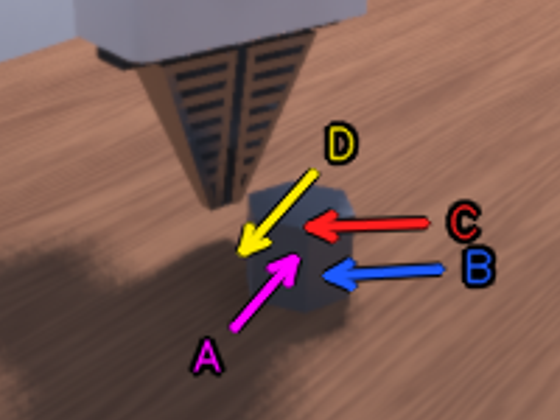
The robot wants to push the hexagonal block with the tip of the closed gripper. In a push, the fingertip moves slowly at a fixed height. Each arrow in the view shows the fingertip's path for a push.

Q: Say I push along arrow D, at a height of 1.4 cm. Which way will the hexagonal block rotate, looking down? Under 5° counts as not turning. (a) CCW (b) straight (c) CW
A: a
